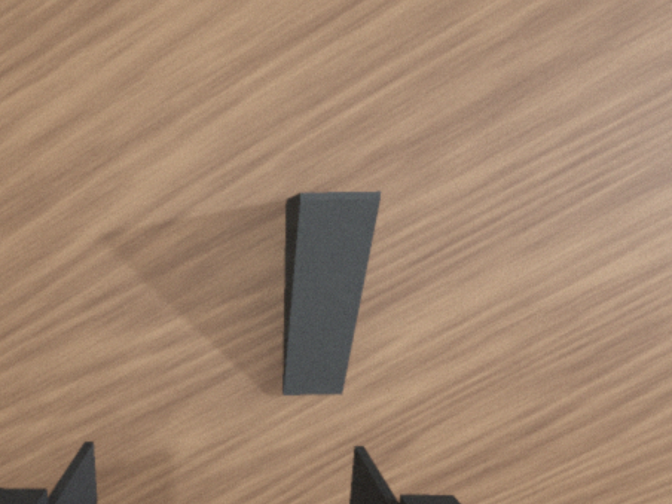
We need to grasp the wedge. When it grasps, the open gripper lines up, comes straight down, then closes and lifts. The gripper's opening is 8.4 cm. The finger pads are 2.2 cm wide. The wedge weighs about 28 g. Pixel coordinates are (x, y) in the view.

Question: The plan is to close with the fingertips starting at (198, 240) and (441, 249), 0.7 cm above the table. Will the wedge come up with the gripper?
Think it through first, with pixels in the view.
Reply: Way in: clear.
The fingers overlap it by 2.5 cm from their tips.
Width at the pads: 2.3 cm
Once gripped, the pads press on it head-on.
Weight: about 28 g
Center of mass: (321, 276), 1.1 cm horizontally from the middle of where it's gripped
The pads can hold that.
Answer: Yes.
